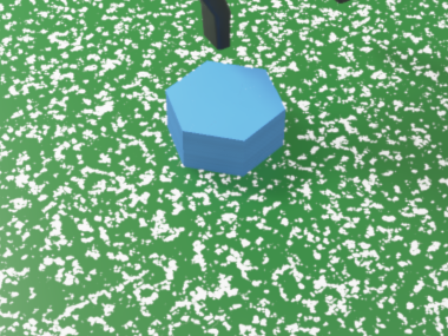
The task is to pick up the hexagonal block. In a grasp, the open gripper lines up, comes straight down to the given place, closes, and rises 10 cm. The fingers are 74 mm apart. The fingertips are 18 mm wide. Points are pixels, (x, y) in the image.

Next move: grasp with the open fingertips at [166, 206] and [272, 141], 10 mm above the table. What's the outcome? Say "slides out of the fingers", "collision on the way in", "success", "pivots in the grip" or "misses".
collision on the way in
